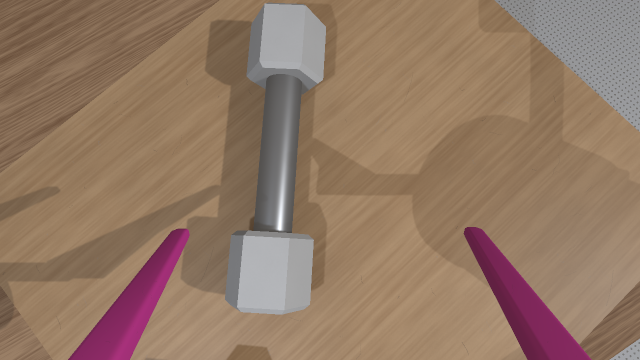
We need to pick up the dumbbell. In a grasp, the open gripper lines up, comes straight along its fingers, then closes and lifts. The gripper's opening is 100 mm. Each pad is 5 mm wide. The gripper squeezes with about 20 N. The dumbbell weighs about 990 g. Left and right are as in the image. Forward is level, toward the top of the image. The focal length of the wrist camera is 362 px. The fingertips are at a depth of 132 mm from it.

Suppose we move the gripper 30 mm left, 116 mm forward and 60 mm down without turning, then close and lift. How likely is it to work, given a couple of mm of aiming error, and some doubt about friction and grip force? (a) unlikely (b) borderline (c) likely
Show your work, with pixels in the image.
Open fingertips: [188, 34] and [359, 32]
Their height above the table: 58 mm
Way in: clear.
Between the pads: nothing. They close 15 mm short of it.
Answer: a
